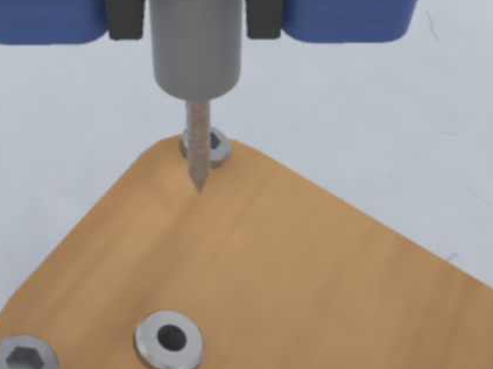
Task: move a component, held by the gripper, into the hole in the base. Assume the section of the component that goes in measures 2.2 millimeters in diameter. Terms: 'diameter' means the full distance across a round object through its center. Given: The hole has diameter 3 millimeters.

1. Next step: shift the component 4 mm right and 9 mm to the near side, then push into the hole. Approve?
No. Swing the component's rear end 15 degrees right and 12 degrees to the far side, pivoting on its tip. Then make that move, and push it straight in.

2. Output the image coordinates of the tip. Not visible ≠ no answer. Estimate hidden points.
[199, 192]

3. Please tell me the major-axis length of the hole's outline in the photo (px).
31 px

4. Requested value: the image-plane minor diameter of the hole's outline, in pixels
25 px

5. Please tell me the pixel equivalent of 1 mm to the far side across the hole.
8.6

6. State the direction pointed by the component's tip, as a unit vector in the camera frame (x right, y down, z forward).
[0.00, 0.71, 0.71]

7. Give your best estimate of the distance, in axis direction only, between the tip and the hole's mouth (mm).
10 mm

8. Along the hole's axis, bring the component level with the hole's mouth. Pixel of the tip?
[169, 256]

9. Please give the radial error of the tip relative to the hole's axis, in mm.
10 mm
